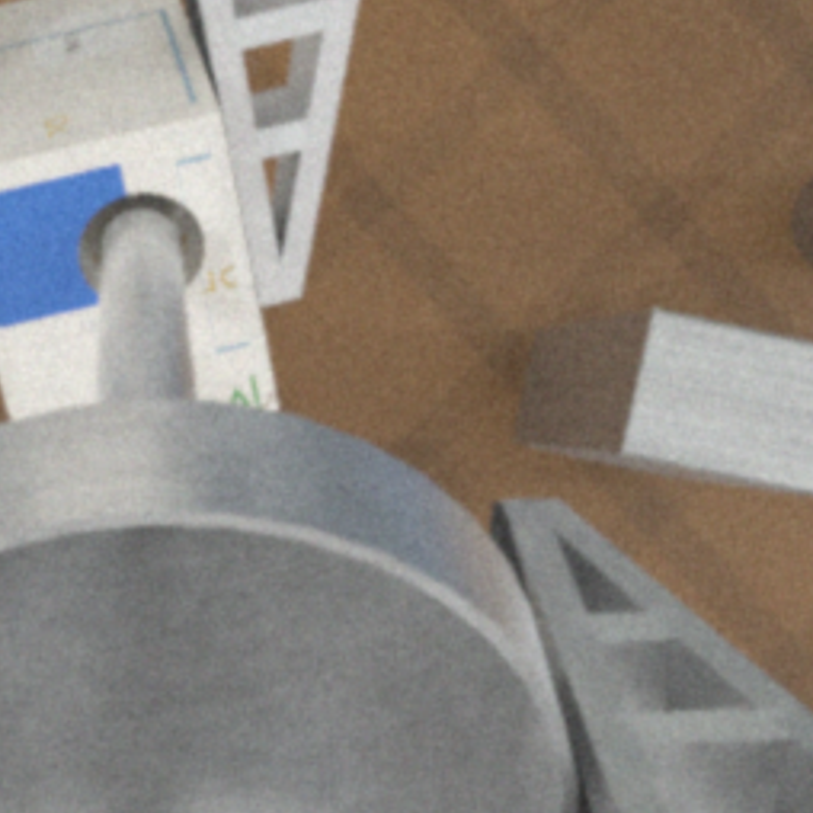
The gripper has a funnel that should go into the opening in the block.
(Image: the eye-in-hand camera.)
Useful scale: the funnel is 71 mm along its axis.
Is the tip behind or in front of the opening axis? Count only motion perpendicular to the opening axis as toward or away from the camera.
In front

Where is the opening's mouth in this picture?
(141, 251)

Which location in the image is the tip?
(141, 243)

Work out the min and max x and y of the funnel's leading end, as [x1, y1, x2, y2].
[102, 209, 179, 277]

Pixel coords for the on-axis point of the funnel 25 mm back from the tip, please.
(146, 402)

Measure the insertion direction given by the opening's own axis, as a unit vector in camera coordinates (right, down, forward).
[-0.16, -0.59, 0.79]

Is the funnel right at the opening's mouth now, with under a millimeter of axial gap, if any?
Yes

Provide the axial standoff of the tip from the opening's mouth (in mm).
0.4 mm

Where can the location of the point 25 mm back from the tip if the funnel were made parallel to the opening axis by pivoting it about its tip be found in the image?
(181, 400)

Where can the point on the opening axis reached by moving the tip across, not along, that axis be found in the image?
(142, 253)

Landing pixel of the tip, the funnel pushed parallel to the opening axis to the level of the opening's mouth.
(140, 241)

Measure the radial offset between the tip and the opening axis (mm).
0.9 mm
